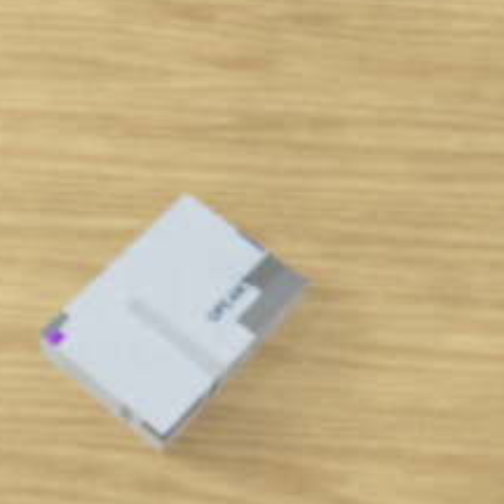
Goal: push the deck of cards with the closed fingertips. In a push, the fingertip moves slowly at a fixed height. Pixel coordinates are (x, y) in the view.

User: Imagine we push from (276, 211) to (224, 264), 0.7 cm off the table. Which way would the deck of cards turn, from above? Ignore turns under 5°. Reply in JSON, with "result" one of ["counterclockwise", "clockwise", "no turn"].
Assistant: {"result": "no turn"}
